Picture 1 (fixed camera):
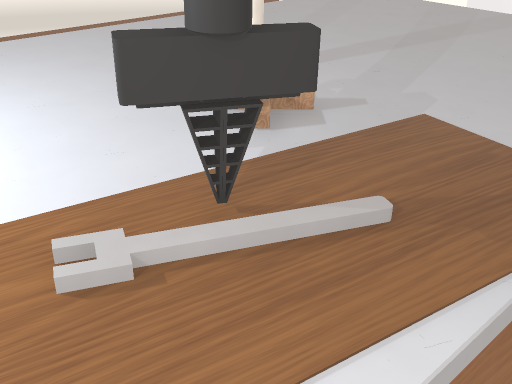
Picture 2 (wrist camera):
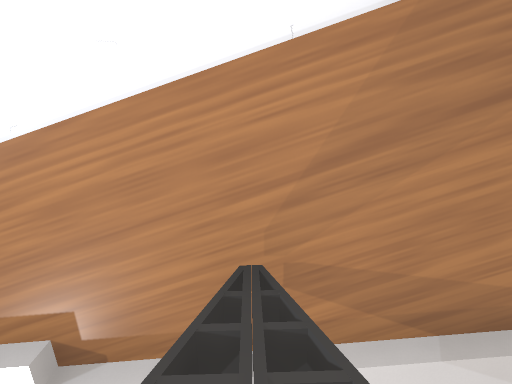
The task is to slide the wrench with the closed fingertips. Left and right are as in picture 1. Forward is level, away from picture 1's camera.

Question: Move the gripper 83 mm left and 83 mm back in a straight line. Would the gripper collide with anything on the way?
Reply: Yes.
